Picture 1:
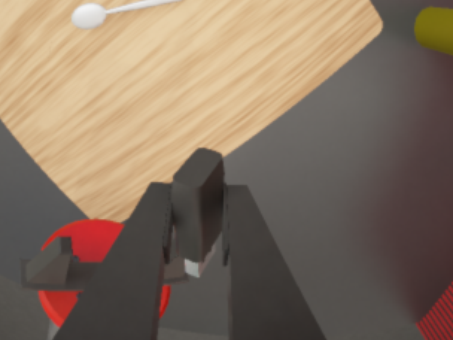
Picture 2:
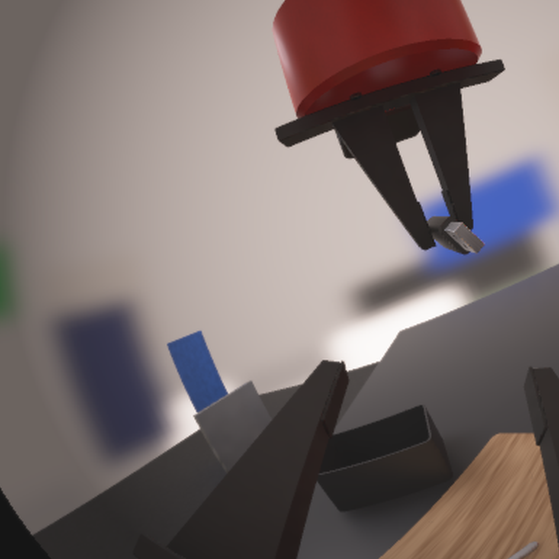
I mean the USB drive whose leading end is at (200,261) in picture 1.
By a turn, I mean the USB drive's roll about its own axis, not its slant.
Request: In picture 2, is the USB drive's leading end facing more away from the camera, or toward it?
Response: toward
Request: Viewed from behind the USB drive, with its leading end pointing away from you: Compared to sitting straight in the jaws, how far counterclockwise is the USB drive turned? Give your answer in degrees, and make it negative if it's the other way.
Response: -26
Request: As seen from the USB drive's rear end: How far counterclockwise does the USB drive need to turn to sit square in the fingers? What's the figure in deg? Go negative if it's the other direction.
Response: 26
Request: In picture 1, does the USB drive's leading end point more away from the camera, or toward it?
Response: away
